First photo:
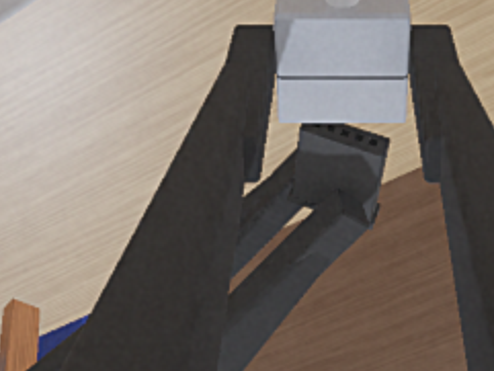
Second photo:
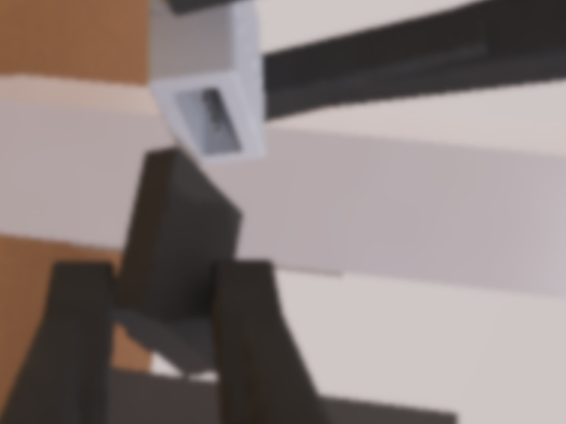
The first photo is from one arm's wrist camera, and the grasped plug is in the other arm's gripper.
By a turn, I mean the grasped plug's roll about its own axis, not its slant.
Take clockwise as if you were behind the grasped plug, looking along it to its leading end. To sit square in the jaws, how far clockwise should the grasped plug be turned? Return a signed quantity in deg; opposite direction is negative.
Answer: 31.4

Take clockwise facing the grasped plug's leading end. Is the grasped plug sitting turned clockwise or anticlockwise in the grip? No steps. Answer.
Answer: Clockwise

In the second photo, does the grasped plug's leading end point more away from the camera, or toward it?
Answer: Away
